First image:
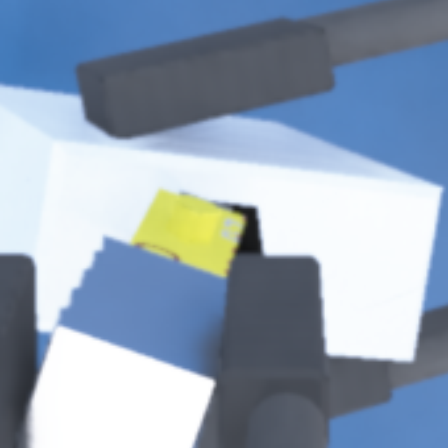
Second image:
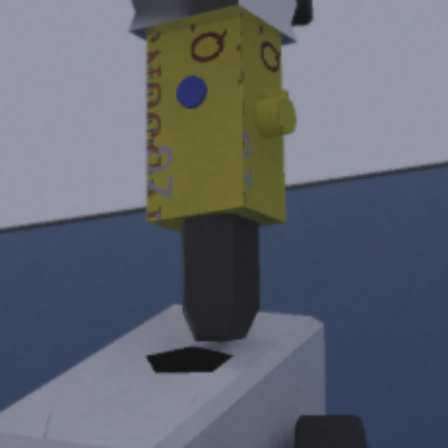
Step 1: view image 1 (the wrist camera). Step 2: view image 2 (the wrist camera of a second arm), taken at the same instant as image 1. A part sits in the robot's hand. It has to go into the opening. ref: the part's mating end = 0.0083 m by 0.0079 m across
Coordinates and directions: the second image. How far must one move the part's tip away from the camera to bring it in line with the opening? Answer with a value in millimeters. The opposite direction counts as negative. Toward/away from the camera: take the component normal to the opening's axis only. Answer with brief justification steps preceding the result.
The second image: tip at (218, 338), opening at (188, 360)
The first image: tip at (198, 222), opening at (227, 239)
Let g be the gap along the axis, d the offset away from the second image's camera, and s the offset to the right in the second image
s ≈ 3.1 mm
In the second image it looks 2.1 mm out along the axis: 0.95 g + 0.31 d = 2.1
In the first image it looks 0.0 mm across the axis (down is positive): 0.75 d - 0.67 s = 0.0
Solving: g = 1.3 mm, d = 2.8 mm
Answer: -2.8
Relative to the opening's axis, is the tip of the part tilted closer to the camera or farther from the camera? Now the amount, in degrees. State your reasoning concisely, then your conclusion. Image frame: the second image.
If it were straight, the part would be seen about 73° from end-on
It's seen about 98° from end-on
Its tail end leans 98 - 73 = 25° farther from the camera, so its tip points closer to the camera
Answer: Closer, 25°
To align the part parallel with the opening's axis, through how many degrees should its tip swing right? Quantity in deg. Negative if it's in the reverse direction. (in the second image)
+1
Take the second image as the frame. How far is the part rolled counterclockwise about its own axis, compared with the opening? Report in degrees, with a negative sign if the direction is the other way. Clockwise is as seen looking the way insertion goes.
-8
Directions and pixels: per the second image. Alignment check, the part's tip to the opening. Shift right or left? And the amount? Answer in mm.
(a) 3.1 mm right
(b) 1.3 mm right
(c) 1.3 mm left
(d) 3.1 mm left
d
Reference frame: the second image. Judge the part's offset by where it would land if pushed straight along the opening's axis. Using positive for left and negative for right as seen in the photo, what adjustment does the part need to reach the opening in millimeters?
+3.1 mm
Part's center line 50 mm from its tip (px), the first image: (114, 418)
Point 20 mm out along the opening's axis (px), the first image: (297, 283)
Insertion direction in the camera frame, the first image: [-0.36, -0.07, 0.93]
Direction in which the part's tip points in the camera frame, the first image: [0.07, -0.16, 0.98]
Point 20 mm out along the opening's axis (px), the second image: (181, 161)
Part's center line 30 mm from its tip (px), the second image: (214, 59)
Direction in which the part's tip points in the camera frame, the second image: [0.02, 0.97, -0.25]
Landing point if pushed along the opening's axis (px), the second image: (218, 350)
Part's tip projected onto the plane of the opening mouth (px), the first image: (194, 219)
